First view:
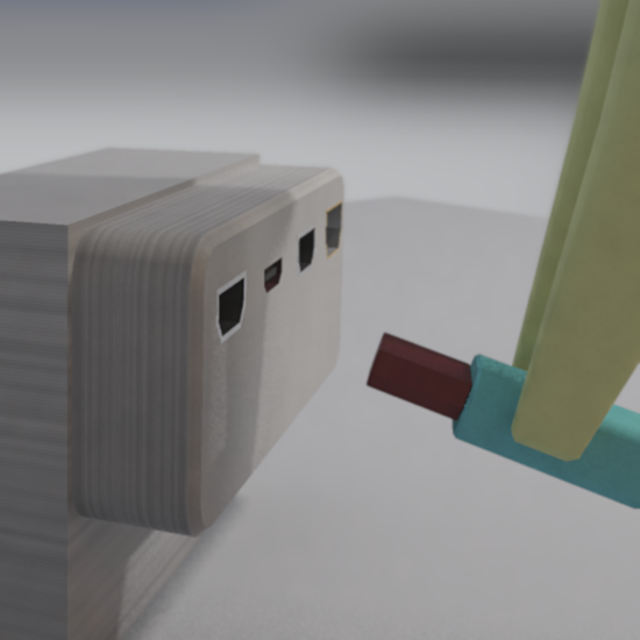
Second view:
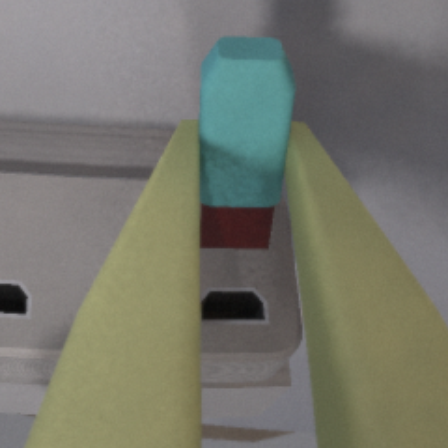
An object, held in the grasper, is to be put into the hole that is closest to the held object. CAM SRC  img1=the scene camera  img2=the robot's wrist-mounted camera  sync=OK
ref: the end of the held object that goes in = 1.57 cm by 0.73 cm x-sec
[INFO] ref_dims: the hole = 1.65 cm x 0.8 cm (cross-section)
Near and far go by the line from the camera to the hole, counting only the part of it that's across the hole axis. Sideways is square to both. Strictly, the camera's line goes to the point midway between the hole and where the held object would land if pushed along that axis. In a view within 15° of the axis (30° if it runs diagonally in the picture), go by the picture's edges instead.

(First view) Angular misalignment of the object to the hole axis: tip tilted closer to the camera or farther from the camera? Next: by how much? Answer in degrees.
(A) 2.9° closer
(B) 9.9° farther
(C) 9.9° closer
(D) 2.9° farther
C
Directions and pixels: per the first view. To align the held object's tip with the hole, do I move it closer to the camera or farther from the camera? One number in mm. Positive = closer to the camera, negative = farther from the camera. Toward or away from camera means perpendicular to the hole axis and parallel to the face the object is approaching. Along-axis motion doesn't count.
5.6
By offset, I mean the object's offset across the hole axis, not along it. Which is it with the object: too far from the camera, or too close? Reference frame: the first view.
Too far from the camera, 5.6 mm.
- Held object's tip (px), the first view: [374, 359]
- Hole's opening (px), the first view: [231, 307]
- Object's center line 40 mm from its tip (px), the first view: [612, 450]
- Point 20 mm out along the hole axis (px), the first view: [344, 318]
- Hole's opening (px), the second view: [232, 305]
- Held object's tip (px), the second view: [233, 237]
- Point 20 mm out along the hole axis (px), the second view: [248, 275]
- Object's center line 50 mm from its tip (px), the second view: [249, 51]
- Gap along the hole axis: 24.6 mm
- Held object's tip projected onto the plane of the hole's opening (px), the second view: [216, 279]
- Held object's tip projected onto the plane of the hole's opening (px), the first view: [236, 343]
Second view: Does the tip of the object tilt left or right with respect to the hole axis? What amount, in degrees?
Right, 12.5°
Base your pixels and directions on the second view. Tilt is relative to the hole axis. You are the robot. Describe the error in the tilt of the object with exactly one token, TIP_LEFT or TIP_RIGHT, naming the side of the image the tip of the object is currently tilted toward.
TIP_RIGHT
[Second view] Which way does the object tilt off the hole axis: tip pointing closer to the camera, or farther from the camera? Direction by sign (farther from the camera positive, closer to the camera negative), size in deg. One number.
-13.4
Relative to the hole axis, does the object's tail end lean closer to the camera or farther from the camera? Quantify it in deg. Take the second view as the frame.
Farther, 13.4°
